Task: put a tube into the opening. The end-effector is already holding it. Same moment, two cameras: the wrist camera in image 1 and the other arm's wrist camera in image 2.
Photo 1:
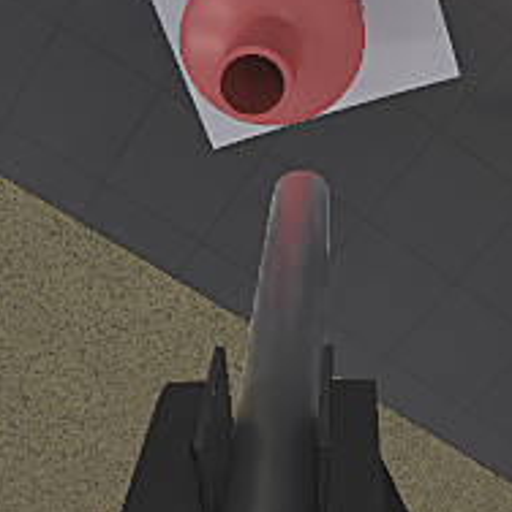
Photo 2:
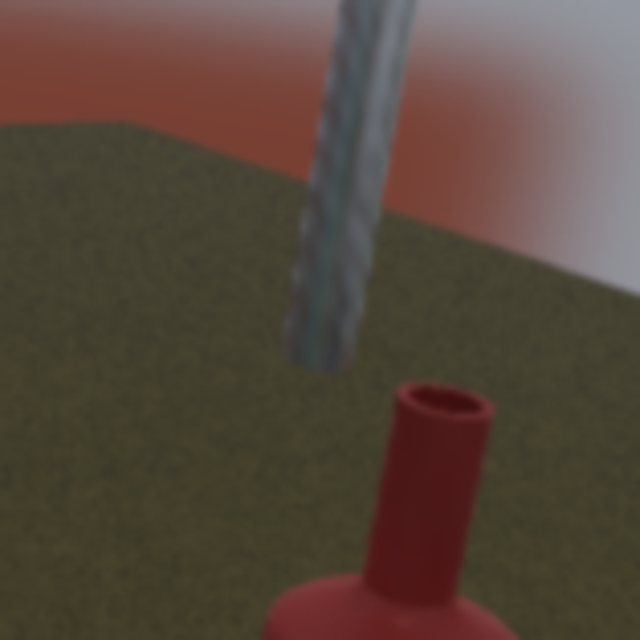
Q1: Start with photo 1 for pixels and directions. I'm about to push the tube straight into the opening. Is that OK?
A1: No. Shift the tube 13.9 mm left and 17.5 mm closer to the camera. Then guide it straight in.
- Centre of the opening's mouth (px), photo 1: (252, 85)
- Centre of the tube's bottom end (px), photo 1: (301, 196)
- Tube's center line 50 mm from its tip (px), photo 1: (288, 334)
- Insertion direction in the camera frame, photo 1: [0.01, -0.61, 0.79]
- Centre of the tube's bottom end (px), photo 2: (316, 358)
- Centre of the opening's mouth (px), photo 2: (445, 400)
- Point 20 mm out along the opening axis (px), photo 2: (470, 274)
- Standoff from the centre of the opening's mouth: 5.7 mm
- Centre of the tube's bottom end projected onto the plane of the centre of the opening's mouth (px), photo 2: (309, 394)
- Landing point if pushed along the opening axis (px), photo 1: (303, 185)
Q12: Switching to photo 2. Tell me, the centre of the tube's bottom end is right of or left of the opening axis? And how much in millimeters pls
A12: Left, 20.2 mm
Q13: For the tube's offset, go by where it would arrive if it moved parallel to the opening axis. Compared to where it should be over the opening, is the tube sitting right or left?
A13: left
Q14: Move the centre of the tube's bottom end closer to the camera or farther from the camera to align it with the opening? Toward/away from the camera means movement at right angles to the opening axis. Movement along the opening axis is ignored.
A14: Farther
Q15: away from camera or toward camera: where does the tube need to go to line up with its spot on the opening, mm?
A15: away from camera, 9.6 mm
